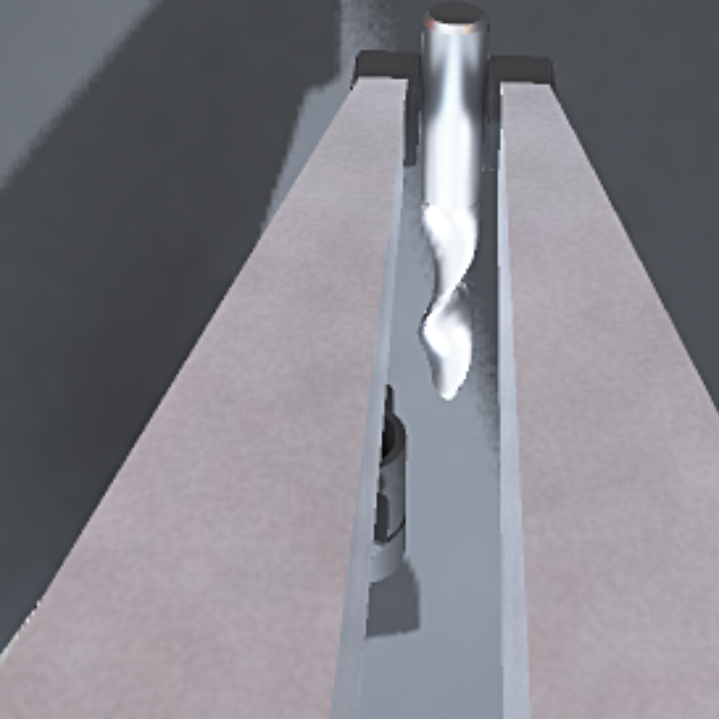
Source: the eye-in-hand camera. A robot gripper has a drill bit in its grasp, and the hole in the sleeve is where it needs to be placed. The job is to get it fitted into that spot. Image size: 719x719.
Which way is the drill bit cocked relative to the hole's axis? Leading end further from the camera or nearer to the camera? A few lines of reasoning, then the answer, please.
If it were straight, the drill bit would be seen about 44° from end-on
It's seen about 45° from end-on
Its rear end leans 45 - 44 = 1° further from the camera, so its leading end points nearer to the camera
Final answer: nearer
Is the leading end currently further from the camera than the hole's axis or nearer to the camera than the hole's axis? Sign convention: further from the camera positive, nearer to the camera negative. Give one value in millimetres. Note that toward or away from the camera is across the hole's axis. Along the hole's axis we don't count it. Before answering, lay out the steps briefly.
Leading end at (444, 379), hole at (364, 436)
Gap along the axis ≈ 7.2 mm
Pushed straight in, it lands at (443, 405)
Its miss has a component of 30.8 px further from the camera
Scale that way ≈ 4.13 px/mm
Offset = 30.8 / 4.13 = 7.5 mm
Final answer: +7.5
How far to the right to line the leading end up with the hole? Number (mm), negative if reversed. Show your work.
Leading end at (444, 379), hole at (364, 436)
Gap along the axis ≈ 7.2 mm
Pushed straight in, it lands at (443, 405)
Its miss has a component of 79.0 px to the right
Scale that way ≈ 5.26 px/mm
Offset = 79.0 / 5.26 = 15.0 mm
Final answer: -15.0
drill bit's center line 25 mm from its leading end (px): (448, 276)
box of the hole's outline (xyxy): [332, 411, 397, 463]
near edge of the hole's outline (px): (363, 463)
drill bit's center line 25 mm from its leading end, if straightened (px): (448, 278)
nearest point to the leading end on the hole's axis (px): (364, 409)
